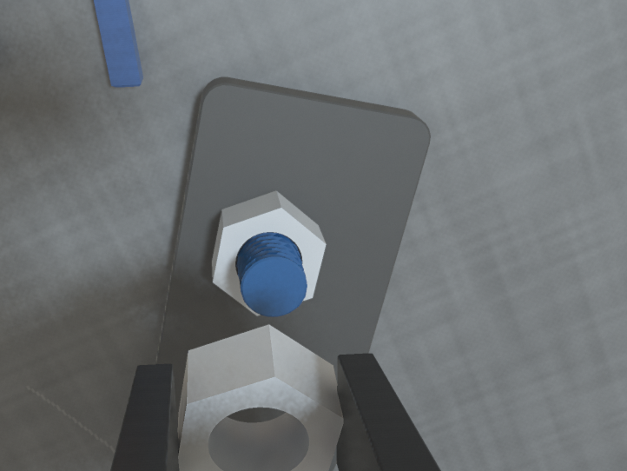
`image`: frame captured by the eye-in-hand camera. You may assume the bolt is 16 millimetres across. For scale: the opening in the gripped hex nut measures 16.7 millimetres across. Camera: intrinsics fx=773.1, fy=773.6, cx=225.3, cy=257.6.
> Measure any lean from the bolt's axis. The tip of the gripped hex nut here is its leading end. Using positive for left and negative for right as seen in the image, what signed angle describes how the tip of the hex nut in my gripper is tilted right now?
-2.1°
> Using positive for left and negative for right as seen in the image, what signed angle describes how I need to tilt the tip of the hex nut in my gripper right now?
2.1°
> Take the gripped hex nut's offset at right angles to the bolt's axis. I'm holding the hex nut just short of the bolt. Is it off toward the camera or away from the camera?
It's off toward the camera.
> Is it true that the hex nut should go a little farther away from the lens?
Yes
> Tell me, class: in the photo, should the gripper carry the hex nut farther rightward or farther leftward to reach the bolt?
It should carry it farther rightward.
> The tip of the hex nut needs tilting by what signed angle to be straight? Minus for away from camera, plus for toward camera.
-9.2°
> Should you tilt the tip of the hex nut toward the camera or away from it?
away
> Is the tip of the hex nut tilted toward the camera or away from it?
toward
